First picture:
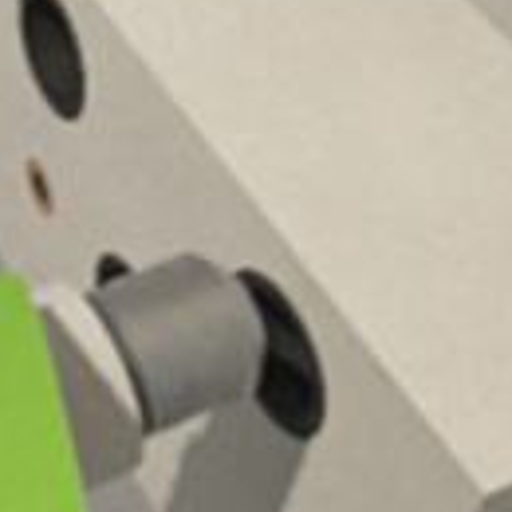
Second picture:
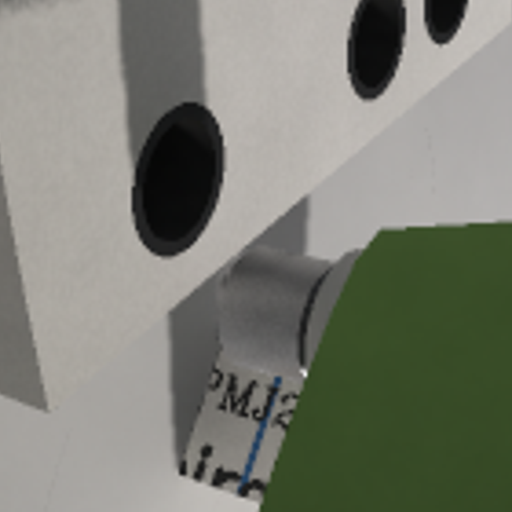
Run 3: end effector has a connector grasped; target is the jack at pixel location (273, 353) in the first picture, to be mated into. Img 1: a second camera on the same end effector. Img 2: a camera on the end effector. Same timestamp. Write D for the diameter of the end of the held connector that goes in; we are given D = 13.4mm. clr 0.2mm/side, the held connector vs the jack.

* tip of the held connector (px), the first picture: (234, 314)
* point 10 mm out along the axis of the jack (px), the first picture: (181, 389)
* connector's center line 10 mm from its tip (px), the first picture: (133, 358)
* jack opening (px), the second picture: (180, 180)
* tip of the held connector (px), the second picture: (238, 303)
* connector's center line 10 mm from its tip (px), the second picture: (315, 321)
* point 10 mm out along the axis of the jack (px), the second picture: (256, 198)
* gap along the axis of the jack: 7.7 mm
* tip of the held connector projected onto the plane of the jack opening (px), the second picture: (181, 286)
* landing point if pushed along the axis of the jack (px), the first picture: (309, 286)
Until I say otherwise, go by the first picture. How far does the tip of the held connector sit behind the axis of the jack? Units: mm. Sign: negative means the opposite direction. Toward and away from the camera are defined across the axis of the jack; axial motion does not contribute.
-11.9
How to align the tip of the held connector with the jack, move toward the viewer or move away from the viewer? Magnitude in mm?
away, 11.9 mm
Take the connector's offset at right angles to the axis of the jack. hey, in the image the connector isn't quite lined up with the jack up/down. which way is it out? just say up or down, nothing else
up
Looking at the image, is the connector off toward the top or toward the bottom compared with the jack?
It's off toward the top of the image.
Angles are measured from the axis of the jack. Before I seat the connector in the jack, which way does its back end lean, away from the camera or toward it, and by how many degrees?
Away from the camera, by 2 degrees.
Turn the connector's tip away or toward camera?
away
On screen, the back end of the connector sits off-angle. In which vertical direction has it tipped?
Down
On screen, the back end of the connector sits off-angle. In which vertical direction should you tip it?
Up
